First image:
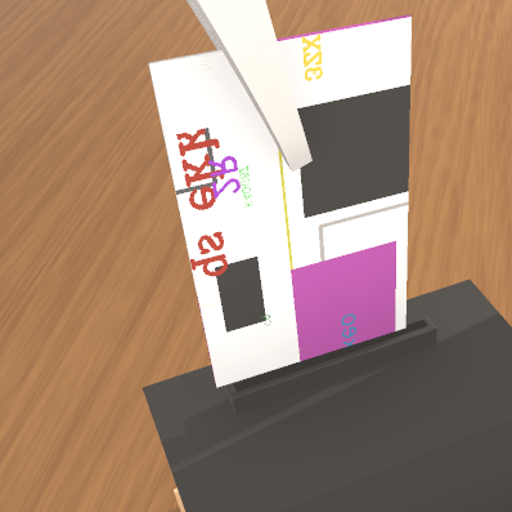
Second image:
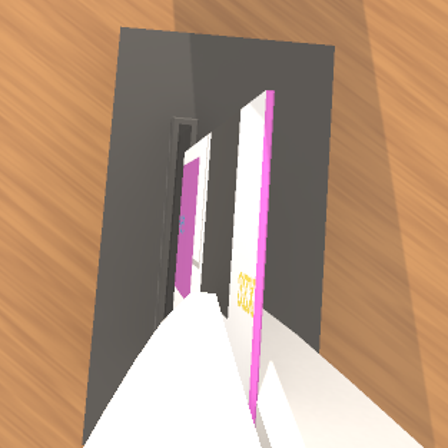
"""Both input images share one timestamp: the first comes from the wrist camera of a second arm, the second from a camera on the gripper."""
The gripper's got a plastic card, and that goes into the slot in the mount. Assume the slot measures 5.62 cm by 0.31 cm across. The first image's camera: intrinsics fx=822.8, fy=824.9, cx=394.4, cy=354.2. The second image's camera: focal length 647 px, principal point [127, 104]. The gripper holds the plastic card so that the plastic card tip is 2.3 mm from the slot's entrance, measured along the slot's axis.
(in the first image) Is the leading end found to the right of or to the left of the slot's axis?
left
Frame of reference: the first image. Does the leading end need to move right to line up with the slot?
yes
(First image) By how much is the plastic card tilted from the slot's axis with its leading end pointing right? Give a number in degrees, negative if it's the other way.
-2
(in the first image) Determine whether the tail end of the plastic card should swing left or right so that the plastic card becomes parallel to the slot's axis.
left
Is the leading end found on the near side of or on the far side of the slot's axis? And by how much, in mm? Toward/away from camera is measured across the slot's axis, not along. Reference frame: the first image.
near side, 2.3 mm
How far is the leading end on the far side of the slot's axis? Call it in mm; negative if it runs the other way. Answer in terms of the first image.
-2.3
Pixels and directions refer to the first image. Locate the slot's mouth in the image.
[334, 354]
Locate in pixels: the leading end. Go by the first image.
[314, 356]
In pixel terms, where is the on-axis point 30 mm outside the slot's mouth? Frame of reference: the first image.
[324, 266]
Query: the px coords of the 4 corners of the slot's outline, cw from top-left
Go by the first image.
[233, 384], [423, 319], [428, 325], [236, 392]
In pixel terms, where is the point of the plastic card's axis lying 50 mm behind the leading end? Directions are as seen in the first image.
[300, 195]
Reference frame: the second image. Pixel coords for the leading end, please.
[177, 267]
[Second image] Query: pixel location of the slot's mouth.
[176, 241]
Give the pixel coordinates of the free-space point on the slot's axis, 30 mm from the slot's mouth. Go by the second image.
[188, 255]
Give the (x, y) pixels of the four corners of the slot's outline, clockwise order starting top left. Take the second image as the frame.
[179, 123], [191, 125], [173, 364], [160, 363]
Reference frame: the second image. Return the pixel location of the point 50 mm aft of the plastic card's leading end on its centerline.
[207, 298]
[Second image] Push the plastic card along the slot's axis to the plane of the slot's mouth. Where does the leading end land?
[177, 266]
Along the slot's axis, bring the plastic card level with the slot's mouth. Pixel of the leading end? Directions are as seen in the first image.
[315, 362]
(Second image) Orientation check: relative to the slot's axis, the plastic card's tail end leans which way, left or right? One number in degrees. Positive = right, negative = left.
1
